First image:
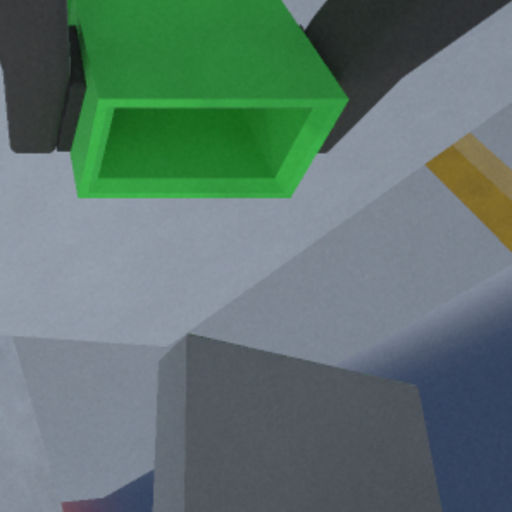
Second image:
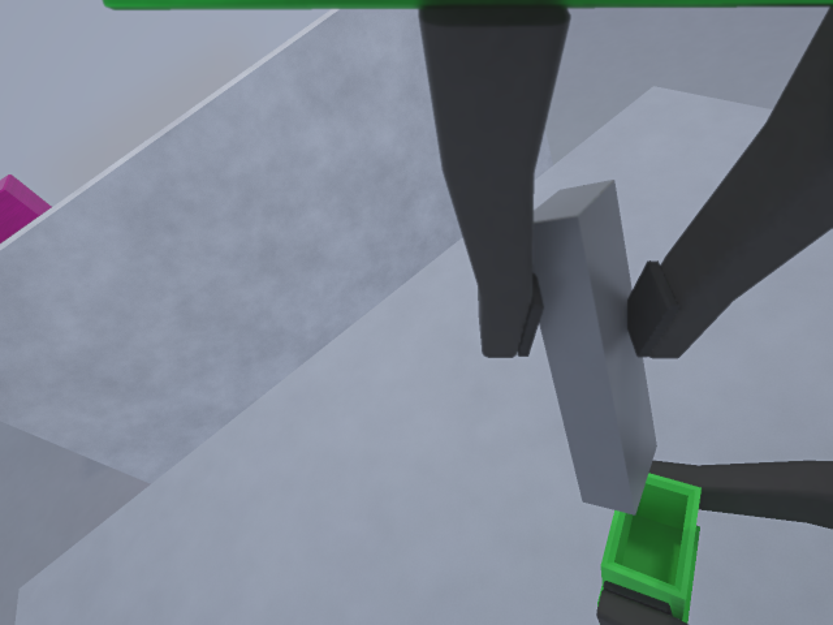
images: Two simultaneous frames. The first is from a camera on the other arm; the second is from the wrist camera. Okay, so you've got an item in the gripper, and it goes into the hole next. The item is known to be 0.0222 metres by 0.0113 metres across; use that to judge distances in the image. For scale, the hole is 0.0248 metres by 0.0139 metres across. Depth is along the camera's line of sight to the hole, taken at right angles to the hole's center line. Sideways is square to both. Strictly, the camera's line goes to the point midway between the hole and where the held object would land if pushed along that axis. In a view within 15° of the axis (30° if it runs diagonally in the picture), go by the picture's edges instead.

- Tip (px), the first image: (276, 371)
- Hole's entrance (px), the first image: (202, 152)
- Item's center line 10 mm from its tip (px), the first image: (283, 476)
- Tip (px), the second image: (621, 473)
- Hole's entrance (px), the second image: (652, 525)
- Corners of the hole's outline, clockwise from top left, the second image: (633, 477), (688, 493), (674, 583), (613, 560)
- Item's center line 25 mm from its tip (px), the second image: (603, 386)
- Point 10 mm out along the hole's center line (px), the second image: (653, 506)
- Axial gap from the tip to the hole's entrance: 25.5 mm
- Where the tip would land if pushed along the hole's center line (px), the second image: (622, 524)
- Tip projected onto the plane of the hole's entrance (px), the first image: (207, 186)
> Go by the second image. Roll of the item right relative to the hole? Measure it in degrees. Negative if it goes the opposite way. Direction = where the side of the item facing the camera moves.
-1
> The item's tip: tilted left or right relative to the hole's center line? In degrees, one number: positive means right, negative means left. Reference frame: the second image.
8
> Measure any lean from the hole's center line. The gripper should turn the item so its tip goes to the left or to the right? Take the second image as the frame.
So the tip goes to the left.
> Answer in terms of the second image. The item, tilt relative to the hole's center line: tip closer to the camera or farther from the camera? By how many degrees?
15° closer
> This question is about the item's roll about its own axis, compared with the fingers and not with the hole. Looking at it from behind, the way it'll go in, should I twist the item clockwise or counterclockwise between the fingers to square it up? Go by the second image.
counterclockwise
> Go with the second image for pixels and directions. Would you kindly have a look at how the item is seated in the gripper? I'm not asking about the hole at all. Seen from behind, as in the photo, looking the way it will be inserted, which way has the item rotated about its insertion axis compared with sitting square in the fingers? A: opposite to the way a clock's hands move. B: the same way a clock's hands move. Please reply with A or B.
B
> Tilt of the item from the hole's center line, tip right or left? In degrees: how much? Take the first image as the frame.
16° right
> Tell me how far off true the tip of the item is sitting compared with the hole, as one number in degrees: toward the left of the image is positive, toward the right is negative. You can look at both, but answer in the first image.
-16°
